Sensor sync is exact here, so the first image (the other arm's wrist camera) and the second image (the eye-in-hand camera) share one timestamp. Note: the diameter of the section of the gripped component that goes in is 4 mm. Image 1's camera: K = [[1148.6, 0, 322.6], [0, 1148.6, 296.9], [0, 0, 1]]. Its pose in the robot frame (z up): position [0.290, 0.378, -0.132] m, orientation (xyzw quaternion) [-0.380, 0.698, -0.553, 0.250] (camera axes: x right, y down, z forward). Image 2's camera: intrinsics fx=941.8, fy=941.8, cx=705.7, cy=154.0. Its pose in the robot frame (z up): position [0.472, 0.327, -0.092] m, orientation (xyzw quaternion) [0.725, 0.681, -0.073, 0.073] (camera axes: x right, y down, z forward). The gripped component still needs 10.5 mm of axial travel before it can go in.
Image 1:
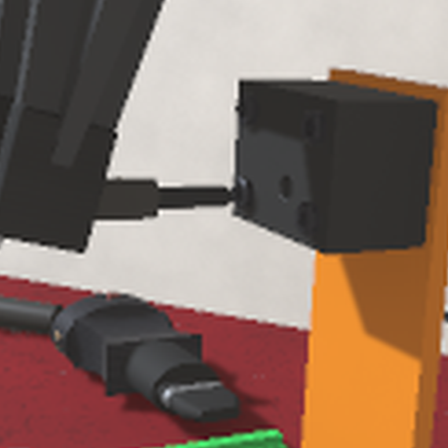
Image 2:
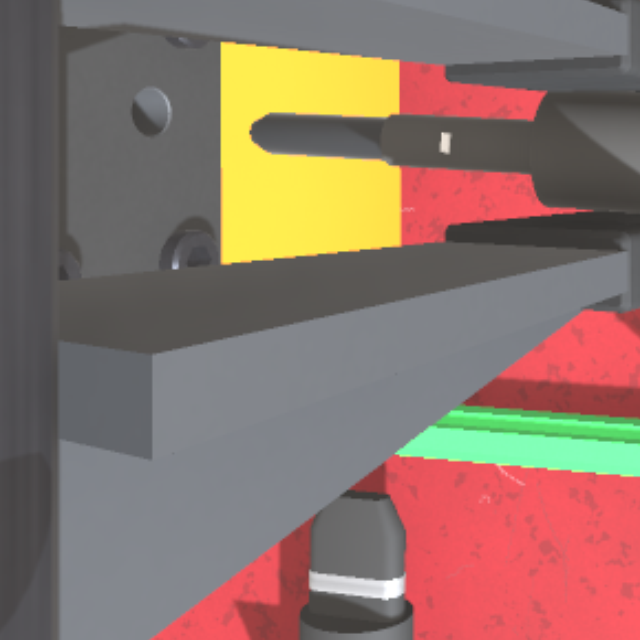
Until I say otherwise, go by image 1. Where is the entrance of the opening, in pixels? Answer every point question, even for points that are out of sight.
(285, 187)
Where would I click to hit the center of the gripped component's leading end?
(231, 196)
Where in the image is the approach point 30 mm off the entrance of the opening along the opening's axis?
(137, 193)
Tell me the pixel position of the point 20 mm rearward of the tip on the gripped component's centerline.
(127, 199)
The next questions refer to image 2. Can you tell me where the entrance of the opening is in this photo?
(151, 112)
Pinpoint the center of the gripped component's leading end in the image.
(258, 132)
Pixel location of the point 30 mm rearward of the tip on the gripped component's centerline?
(553, 148)
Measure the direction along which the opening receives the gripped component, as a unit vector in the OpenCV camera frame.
[-0.98, 0.00, 0.21]
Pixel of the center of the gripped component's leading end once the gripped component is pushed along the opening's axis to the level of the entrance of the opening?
(164, 132)
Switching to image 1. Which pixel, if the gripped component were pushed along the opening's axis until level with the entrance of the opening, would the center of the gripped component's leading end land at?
(280, 194)
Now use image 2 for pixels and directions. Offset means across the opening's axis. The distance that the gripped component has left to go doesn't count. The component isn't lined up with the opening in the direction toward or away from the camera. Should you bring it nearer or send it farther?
Nearer
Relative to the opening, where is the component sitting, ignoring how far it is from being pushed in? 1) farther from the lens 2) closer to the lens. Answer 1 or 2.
1
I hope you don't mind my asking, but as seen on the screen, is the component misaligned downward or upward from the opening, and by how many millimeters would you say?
Downward, 2 mm
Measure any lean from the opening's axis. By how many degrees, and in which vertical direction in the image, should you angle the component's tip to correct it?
3° down
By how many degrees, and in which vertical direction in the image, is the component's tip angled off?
3° up
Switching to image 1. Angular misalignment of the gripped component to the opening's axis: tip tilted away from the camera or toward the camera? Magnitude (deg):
toward, 3°
